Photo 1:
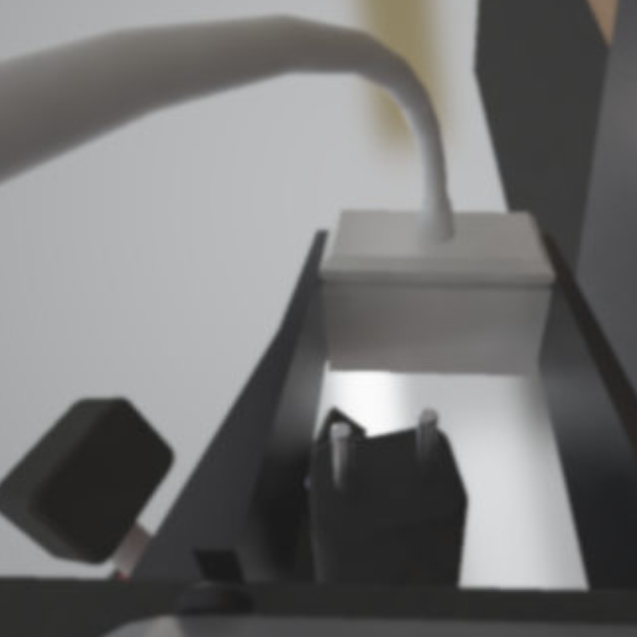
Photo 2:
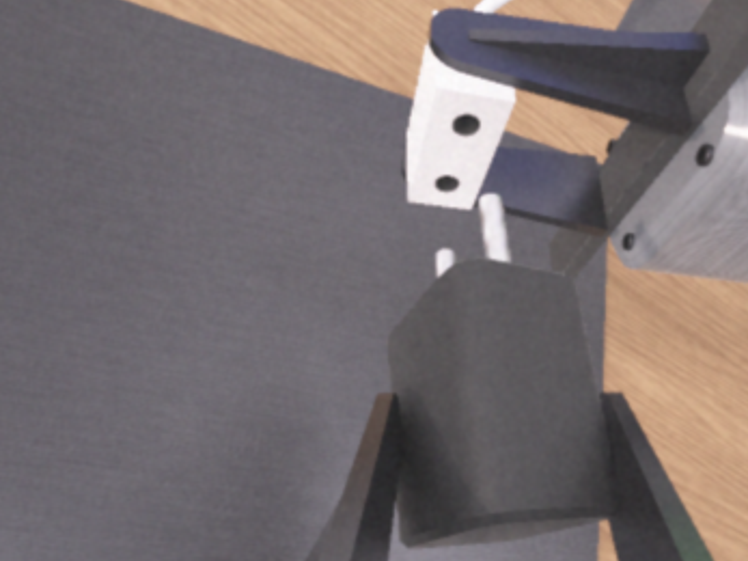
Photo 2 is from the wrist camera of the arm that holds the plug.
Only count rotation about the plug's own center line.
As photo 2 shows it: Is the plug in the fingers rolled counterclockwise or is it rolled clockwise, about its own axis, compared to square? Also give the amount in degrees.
Clockwise, 29 deg
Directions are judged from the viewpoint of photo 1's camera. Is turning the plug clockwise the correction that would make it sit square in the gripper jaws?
Yes
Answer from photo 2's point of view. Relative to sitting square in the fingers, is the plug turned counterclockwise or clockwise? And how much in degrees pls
Clockwise, 29 deg
